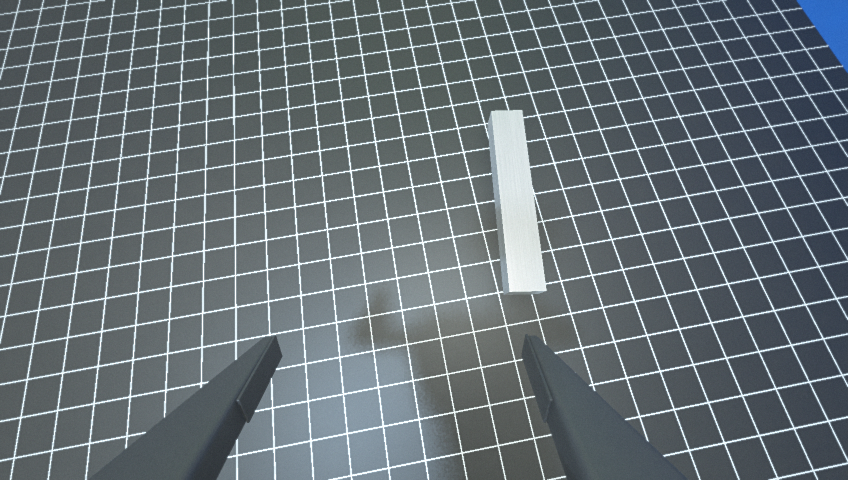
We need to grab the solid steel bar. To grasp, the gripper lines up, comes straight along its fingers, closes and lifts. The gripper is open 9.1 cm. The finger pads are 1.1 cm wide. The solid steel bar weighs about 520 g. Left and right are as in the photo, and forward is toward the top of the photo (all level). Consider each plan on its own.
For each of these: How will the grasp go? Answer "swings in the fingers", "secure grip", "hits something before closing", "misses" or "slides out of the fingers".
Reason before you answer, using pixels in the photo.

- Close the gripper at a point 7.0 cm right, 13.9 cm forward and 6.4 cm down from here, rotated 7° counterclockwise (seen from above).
Open fingertips: [448, 138] and [578, 123]
Their height above the table: 4.7 cm
Way in: clear.
Between the pads: nothing. They close 3.6 cm short of it.
Answer: misses

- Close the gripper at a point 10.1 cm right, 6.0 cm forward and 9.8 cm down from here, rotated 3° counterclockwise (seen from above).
Open fingertips: [490, 255] and [616, 249]
Their height above the table: 1.3 cm
Way in: clear.
The fingers overlap it by 1.3 cm from their tips.
Width at the pads: 2.7 cm
Once gripped, the pads press on it about 10° from head-on.
Weight: about 520 g
Center of mass: [513, 197]
That's more twist than the pads can resist.
Answer: swings in the fingers

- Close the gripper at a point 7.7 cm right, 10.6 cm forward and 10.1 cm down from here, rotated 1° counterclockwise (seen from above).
Open fingertips: [454, 197] and [572, 195]
Their height above the table: 1.0 cm
Way in: clear.
The fingers overlap it by 1.7 cm from their tips.
Width at the pads: 2.4 cm
Once gripped, the pads press on it head-on.
Weight: about 520 g
Center of mass: [513, 197]
The pads can hold that.
Answer: secure grip
